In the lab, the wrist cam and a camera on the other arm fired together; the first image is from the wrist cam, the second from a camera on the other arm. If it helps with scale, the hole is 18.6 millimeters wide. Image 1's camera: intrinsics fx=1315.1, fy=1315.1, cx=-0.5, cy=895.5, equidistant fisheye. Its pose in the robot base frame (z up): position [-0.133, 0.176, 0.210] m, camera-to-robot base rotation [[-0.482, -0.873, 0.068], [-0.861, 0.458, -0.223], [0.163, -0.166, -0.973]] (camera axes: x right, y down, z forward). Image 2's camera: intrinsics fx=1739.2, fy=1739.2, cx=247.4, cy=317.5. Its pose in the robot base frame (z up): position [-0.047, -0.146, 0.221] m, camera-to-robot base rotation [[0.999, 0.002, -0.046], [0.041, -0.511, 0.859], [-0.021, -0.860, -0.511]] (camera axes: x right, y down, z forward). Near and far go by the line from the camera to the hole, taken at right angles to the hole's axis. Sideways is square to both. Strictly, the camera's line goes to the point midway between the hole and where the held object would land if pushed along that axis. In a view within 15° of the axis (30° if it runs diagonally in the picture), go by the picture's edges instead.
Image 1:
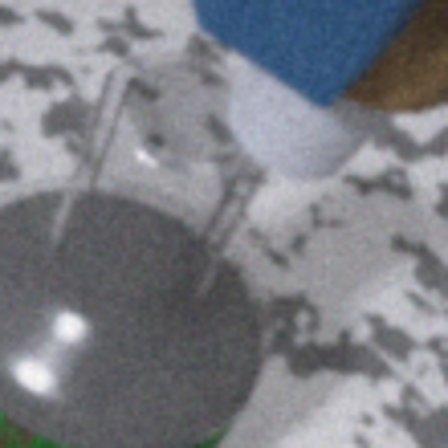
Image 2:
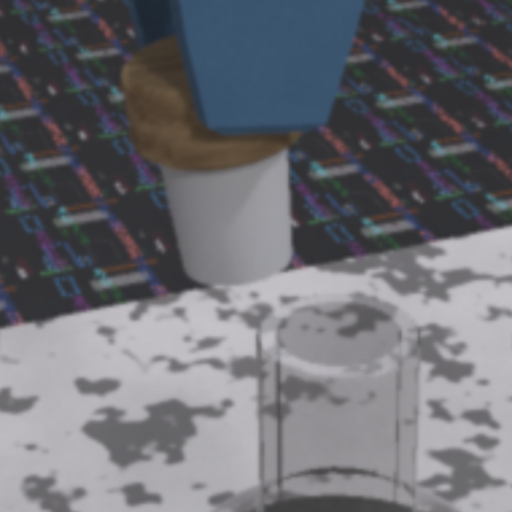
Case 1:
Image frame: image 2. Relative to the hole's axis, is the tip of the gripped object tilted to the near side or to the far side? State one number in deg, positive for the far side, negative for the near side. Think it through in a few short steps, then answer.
Tip at [237, 259]
10 mm back along its center line: [229, 198]
If it were straight, that would be at [236, 198]
The difference has a component of 0.4 px to the far side
At about 3.18 px/mm, that's 0.4 / 3.18 = 0.1 mm
Its rear end leans asin(0.1 / 10) = 1° that way, so its tip points to the near side
=> -1

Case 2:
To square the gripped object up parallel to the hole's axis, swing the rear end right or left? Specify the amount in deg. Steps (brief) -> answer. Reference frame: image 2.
Tip at [237, 259]
10 mm back along its center line: [229, 198]
If it were straight, that would be at [236, 198]
The difference has a component of 6.9 px left
At about 7.02 px/mm, that's 6.9 / 7.02 = 1.0 mm
Its rear end leans asin(1.0 / 10) = 6° that way, so its tip points right
=> right, 6°

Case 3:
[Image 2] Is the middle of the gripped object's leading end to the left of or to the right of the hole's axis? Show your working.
Tip at [237, 259], hole at [338, 333]
Gap along the axis ≈ 12.6 mm
Pushed straight in, it lands at [240, 333]
Its miss has a component of 98.4 px left
Scale that way ≈ 6.72 px/mm
Offset = 98.4 / 6.72 = 14.6 mm
=> left
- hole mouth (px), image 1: [193, 111]
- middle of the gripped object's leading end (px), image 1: [289, 128]
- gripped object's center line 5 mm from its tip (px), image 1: [305, 105]
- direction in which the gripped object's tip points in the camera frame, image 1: [-0.20, 0.07, 0.98]
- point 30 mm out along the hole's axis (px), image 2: [339, 149]
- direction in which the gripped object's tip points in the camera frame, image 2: [0.12, 0.86, 0.49]
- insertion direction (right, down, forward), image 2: [0.02, 0.86, 0.51]
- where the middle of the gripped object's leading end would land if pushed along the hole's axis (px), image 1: [255, 190]

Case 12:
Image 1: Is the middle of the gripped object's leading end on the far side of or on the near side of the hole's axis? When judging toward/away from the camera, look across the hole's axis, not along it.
near side

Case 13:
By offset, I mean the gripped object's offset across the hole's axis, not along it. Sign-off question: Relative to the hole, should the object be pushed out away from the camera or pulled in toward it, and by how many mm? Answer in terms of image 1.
Out away from the camera, 8.9 mm

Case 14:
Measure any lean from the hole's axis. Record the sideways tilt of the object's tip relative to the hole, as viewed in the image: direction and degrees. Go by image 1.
Left, 4°
